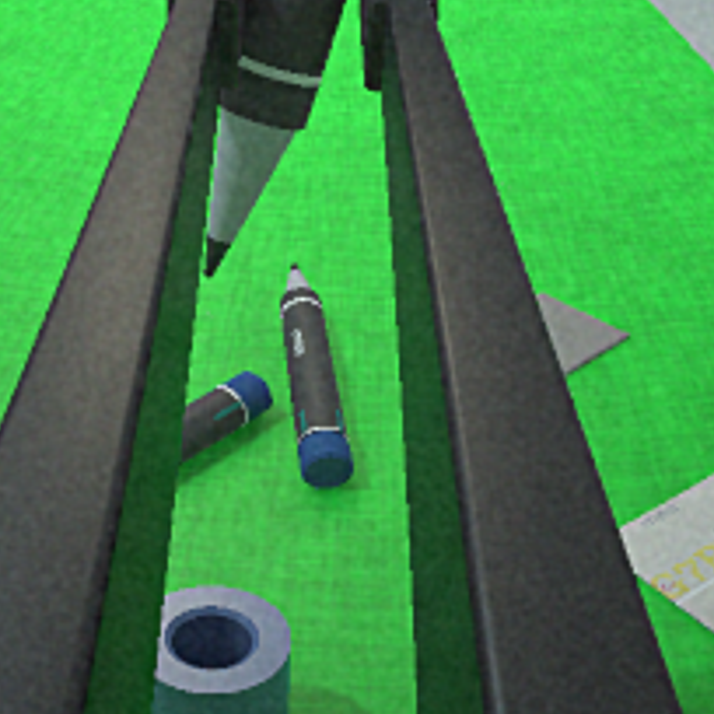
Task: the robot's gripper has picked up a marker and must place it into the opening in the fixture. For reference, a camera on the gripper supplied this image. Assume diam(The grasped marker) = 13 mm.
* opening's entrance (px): (211,637)
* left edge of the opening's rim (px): (171,637)
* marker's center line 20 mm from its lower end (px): (249,150)
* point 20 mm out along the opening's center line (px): (209,569)
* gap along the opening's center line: 81.8 mm
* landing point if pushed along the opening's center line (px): (215,634)
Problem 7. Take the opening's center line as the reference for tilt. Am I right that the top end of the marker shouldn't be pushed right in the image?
Yes
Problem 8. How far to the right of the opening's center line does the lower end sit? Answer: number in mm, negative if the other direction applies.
+0.7
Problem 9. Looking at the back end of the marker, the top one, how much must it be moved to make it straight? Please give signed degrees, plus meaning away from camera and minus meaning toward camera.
-9°
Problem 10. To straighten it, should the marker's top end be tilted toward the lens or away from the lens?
Toward the lens, 9 degrees.
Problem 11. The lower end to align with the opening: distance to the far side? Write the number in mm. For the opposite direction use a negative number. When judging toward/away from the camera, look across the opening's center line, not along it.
-0.8
